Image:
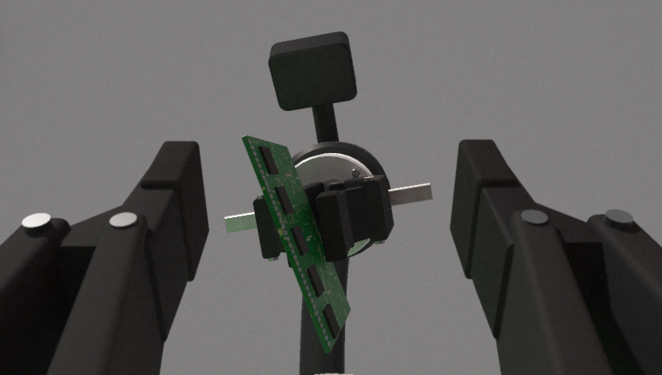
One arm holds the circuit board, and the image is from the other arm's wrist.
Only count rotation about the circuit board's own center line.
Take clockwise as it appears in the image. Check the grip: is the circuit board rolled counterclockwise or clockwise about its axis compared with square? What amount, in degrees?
counterclockwise, 12°
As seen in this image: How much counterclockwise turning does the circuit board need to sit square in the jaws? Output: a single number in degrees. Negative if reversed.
-12
